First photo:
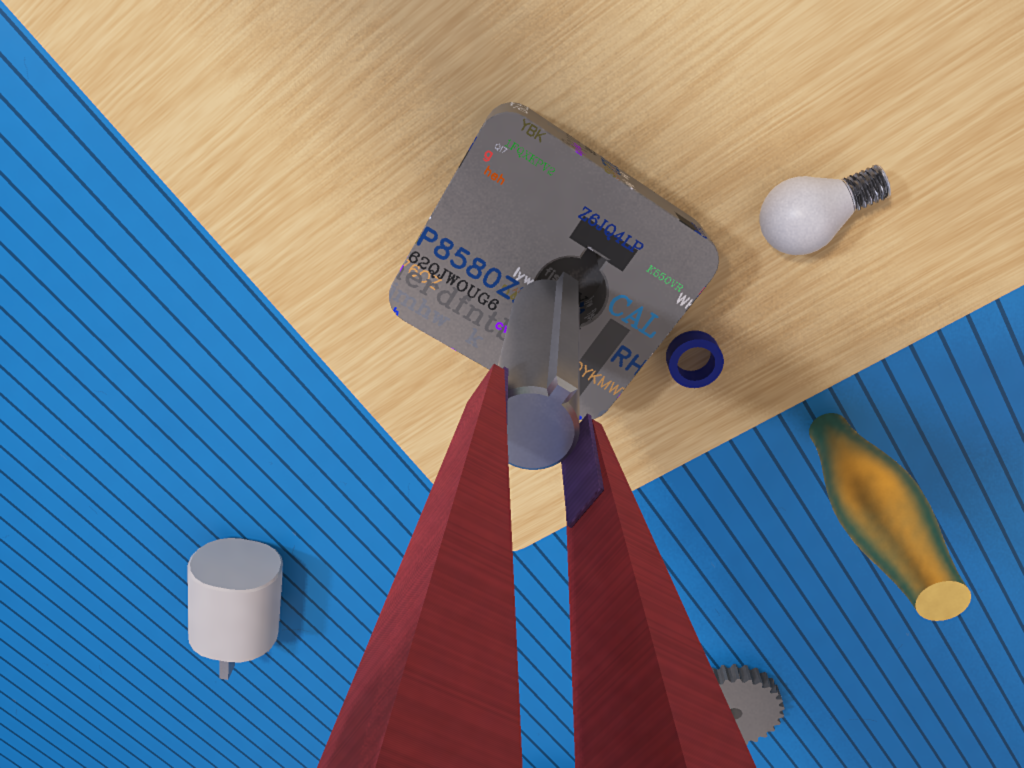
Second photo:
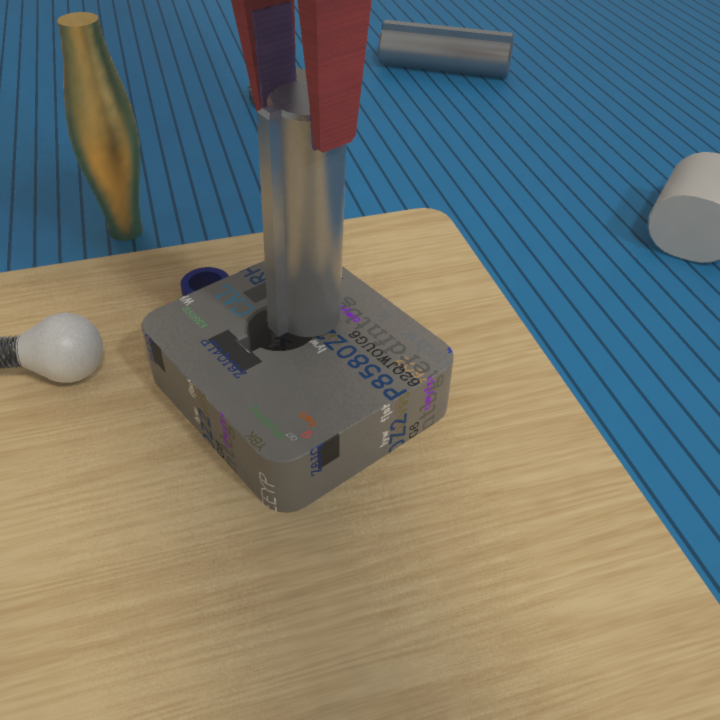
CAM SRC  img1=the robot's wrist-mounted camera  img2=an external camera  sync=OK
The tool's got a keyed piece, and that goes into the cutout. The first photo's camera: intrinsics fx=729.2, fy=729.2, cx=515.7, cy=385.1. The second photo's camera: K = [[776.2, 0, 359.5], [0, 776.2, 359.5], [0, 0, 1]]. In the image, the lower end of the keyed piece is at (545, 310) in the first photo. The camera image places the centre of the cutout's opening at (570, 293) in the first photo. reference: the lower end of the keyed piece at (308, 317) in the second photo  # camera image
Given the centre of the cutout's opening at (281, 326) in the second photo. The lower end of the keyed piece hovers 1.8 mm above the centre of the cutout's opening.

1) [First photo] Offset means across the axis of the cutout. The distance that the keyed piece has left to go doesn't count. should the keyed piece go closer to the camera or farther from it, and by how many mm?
closer to the camera, 5.2 mm
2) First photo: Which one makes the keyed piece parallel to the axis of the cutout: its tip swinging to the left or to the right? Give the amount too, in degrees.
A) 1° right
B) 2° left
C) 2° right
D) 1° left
B
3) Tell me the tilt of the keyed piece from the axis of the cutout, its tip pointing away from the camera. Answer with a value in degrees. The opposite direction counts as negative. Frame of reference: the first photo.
1
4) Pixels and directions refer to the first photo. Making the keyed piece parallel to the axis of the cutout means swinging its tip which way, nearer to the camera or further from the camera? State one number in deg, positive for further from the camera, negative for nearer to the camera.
-1
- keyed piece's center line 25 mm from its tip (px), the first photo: (542, 339)
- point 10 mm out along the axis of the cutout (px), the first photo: (571, 303)
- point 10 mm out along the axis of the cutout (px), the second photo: (279, 304)
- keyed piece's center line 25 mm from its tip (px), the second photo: (308, 260)
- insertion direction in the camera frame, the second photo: [-0.01, 0.73, 0.68]
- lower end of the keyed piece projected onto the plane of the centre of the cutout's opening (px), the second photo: (308, 321)
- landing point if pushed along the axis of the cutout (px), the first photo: (545, 308)
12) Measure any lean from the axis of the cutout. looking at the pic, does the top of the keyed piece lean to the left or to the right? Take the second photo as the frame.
right
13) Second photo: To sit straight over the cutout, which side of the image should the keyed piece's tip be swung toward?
Right
